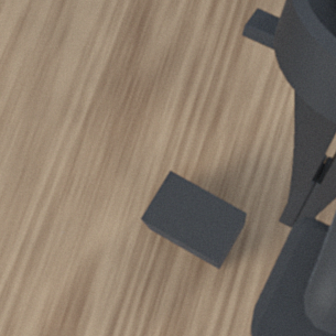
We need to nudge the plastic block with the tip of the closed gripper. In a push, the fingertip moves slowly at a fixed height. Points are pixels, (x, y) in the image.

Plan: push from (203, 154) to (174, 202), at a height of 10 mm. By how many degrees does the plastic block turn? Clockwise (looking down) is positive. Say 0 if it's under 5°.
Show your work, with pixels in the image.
In the image, it goes mostly down.
The center of mass is at (195, 221). Projected to the push's height, it's at (196, 225).
The push's line passes left of the center of mass.
Pushing down, left of the center of mass, turns it counterclockwise.
Answer: -27
